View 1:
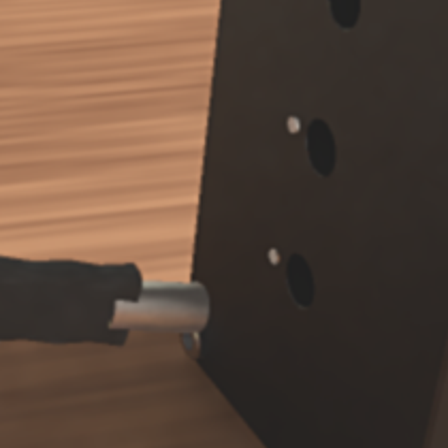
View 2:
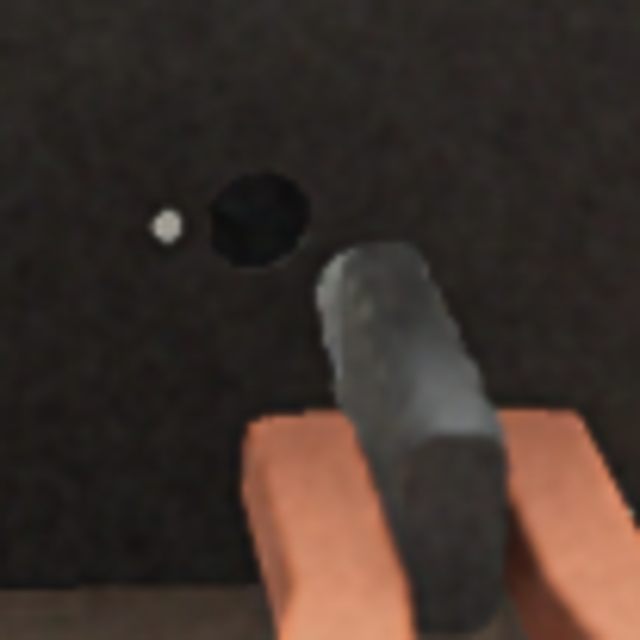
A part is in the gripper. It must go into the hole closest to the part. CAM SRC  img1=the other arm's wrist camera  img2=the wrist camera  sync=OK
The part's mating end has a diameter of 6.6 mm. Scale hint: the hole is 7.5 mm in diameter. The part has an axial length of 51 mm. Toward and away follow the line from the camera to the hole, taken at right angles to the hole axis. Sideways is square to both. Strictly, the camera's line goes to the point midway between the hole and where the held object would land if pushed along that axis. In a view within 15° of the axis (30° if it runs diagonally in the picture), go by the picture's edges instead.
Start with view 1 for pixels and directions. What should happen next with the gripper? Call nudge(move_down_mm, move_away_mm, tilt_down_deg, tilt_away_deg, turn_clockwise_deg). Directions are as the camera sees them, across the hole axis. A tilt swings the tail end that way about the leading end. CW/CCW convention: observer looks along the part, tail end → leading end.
nudge(-0.7, 5.3, 13, 3, 0)
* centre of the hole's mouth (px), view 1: [299, 281]
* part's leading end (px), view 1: [198, 308]
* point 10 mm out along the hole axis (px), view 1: [236, 294]
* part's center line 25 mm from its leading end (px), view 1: [19, 300]
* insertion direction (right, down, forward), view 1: [0.90, -0.20, 0.39]
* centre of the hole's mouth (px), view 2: [258, 222]
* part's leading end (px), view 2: [366, 294]
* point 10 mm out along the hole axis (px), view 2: [277, 279]
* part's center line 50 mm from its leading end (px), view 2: [451, 531]
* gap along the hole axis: 0.0184 m
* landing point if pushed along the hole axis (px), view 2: [324, 186]
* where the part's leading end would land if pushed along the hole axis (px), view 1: [319, 282]

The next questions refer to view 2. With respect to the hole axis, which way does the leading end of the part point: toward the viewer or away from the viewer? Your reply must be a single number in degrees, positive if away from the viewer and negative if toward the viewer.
13

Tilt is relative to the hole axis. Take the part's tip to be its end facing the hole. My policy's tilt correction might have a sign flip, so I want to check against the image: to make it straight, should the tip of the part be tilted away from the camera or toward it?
The tip should be tilted toward the camera.

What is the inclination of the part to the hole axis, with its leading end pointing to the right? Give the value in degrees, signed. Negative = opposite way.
1
